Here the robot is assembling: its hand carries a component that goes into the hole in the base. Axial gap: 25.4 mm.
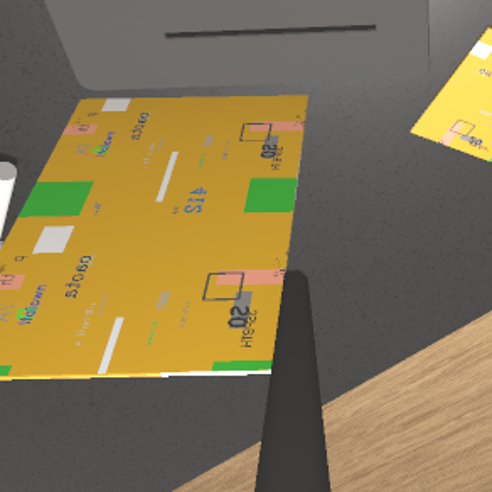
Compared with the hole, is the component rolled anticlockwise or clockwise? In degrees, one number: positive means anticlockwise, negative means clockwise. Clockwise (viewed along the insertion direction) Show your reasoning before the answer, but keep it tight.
Across its tip, its midline runs from (87, 100) to (302, 96)
Matched to the hole, that would run from (88, 103) to (301, 92)
So it's rolled about 2° clockwise
So: -2
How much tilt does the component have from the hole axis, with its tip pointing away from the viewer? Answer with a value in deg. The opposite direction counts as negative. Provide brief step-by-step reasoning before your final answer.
Tip at (195, 98)
50 mm back along its center line: (150, 232)
If it were straight, that would be at (157, 269)
The difference has a component of 30.9 px toward the viewer
At about 3.0 px/mm, that's 30.9 / 3.0 = 10.3 mm
Its back end leans asin(10.3 / 50) = 12° that way, so its tip points away from the viewer
So: 12
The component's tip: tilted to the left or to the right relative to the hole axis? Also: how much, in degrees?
3° right
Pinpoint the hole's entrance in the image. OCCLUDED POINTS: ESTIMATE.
(270, 32)
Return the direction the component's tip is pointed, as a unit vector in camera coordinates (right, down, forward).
[-0.02, -0.57, 0.82]
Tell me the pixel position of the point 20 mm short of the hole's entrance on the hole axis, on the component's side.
(262, 84)
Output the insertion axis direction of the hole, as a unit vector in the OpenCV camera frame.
[-0.01, -0.73, 0.68]
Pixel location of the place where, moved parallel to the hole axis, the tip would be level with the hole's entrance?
(209, 30)
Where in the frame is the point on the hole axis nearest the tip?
(260, 99)
